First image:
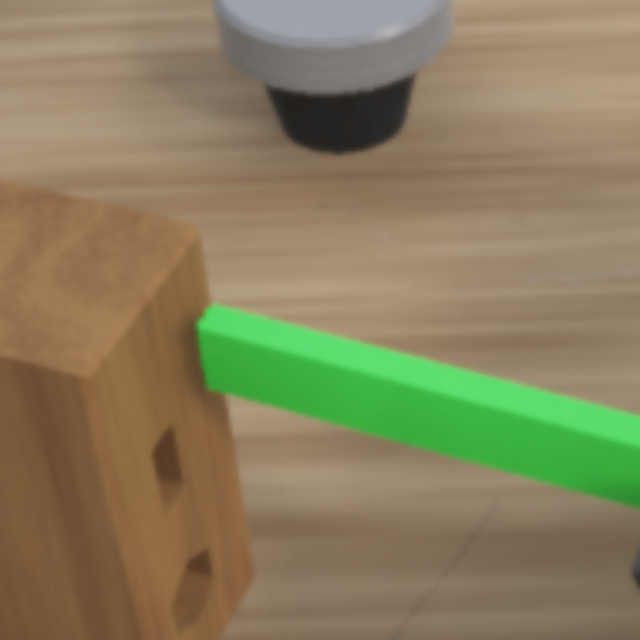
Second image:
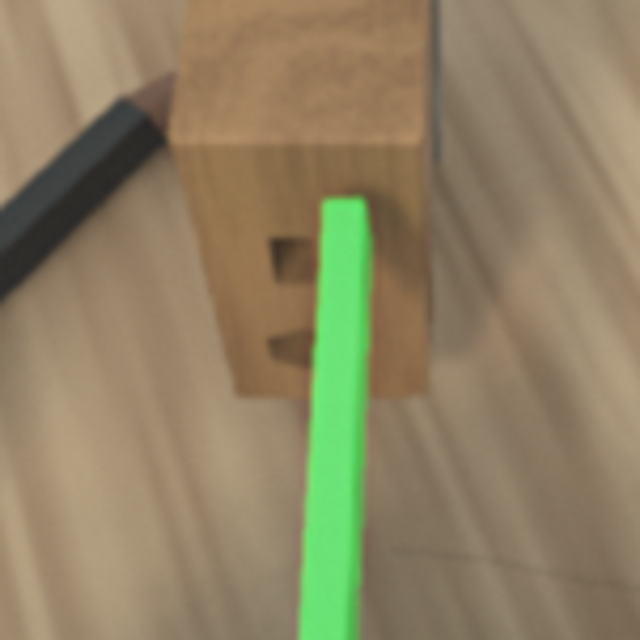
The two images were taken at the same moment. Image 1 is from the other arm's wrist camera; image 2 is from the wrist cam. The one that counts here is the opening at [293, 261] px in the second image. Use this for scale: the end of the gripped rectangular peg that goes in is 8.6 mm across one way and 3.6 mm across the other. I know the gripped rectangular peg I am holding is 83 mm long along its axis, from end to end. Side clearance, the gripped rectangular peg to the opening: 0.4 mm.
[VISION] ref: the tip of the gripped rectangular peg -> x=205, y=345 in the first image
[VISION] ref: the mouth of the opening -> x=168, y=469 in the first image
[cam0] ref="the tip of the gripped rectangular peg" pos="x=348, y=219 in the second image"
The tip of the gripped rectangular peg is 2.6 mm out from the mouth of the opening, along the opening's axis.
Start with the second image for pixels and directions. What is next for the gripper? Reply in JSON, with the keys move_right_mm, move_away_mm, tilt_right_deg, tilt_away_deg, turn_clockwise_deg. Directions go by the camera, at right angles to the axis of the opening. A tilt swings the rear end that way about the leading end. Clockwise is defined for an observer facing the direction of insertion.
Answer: {"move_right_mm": -5.1, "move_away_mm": 12.7, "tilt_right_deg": 0, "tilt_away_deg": -2, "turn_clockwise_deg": 2}
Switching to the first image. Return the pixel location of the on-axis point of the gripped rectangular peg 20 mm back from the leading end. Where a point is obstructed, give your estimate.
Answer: x=396, y=397
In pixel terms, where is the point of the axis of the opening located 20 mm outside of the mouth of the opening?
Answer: x=351, y=519
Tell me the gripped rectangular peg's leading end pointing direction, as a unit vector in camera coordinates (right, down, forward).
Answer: [-0.93, -0.25, 0.26]
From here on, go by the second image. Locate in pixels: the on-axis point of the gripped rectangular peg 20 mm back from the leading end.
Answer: x=339, y=421
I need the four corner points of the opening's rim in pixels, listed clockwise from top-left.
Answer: x=266, y=236, x=311, y=236, x=318, y=285, x=275, y=285
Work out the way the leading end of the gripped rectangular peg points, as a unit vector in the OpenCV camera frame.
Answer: [-0.01, -0.82, 0.57]
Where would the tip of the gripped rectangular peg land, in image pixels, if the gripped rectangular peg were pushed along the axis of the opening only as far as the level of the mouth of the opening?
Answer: x=350, y=195
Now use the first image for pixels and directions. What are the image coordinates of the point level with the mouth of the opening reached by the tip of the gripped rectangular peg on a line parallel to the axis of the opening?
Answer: x=181, y=339
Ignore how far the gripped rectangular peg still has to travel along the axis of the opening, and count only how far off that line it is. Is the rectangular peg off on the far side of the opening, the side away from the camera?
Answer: No
